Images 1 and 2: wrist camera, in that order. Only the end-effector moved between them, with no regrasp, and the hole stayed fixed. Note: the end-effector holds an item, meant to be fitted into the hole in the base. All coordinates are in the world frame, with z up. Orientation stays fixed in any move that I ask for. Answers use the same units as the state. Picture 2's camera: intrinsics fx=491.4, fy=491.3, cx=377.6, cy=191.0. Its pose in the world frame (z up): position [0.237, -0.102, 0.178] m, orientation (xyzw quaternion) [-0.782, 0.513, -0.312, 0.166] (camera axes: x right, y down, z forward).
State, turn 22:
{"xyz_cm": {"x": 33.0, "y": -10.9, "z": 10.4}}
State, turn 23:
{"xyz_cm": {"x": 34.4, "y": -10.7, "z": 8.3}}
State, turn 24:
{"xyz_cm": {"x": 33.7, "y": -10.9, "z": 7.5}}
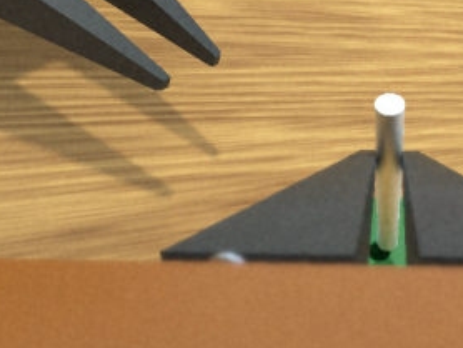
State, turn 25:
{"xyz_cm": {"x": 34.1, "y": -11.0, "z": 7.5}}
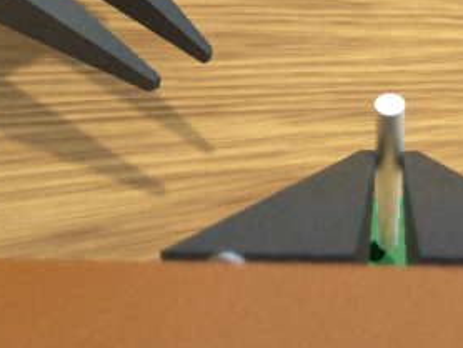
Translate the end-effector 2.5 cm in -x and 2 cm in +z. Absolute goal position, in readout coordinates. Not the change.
{"x": 31.6, "y": -11.0, "z": 9.5}
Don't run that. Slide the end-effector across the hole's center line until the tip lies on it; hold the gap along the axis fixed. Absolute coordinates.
{"x": 34.1, "y": -10.5, "z": 7.3}
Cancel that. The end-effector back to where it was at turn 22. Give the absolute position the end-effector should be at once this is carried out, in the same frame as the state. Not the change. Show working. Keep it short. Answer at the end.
Now at {"x": 34.1, "y": -11.0, "z": 7.5}
Move by {"x": -1.1, "y": 0.1, "z": 2.9}
x: 34.1 - 1.1 = 33.0
y: -11.0 + 0.1 = -10.9
z: 7.5 + 2.9 = 10.4
So: {"x": 33.0, "y": -10.9, "z": 10.4}
